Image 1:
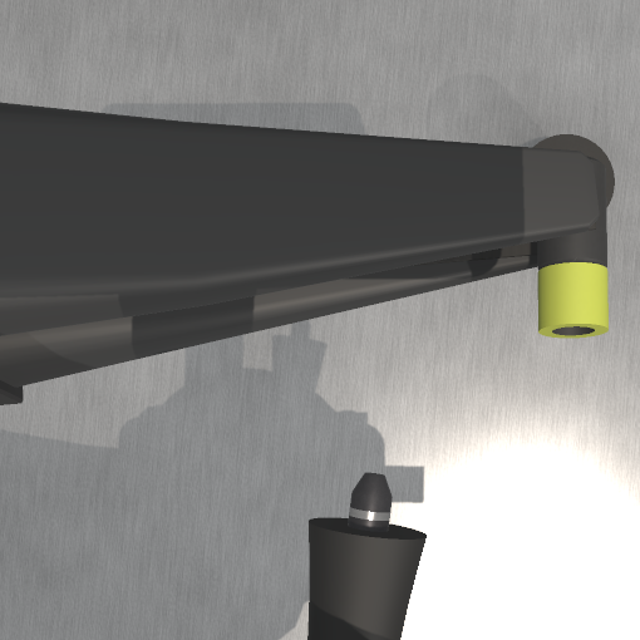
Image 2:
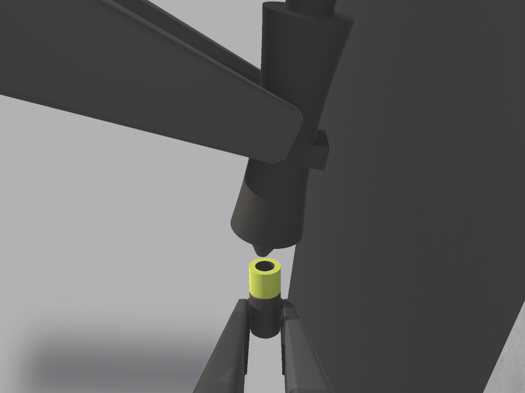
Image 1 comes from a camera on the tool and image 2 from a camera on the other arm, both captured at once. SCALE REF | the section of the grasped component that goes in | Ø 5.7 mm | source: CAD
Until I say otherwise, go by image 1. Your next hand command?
Tilt the grasped component's tail end 8° right and 9° toward the camera, pivoting on its tip. Move the grasped component 27.6 mm right and 3.3 mm away from the camera. Then slide it straight in.
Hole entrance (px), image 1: [573, 331]
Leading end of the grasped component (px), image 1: [374, 474]
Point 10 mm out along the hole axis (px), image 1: [574, 401]
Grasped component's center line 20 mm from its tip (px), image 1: [356, 616]
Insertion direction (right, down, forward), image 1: [0.01, -0.99, 0.11]
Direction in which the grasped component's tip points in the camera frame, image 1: [0.13, -0.99, -0.05]
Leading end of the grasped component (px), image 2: [261, 253]
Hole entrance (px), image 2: [264, 265]
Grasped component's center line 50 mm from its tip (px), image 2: [305, 31]
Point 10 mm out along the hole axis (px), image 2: [264, 236]
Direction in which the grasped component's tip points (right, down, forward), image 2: [-0.15, 0.86, 0.49]
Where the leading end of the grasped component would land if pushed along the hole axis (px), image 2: [262, 324]
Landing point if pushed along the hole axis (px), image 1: [375, 328]
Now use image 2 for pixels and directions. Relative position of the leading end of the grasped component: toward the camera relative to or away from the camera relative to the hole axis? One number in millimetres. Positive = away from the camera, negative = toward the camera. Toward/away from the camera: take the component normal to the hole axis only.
-27.8
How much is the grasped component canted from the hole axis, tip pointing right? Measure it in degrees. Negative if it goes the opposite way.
-9
